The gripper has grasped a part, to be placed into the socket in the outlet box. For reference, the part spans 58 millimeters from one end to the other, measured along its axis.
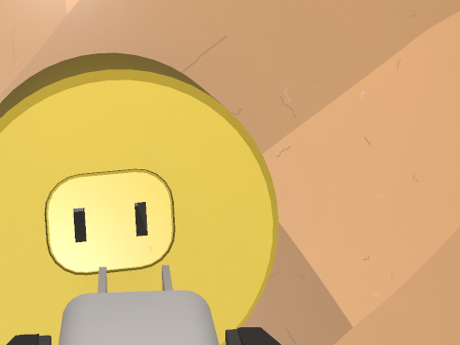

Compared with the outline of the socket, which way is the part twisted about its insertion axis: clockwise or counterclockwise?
It's twisted clockwise.
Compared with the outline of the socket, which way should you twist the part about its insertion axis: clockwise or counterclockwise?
Twist it counterclockwise.
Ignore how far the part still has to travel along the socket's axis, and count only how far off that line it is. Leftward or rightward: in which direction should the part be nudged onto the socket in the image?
Leftward
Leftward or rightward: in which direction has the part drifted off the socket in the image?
Rightward
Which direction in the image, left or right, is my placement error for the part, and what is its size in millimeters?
Right, 2.1 mm
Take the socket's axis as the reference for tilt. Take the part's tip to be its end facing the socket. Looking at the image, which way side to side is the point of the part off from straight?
Right
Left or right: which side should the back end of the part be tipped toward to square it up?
Right
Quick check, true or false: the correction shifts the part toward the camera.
True
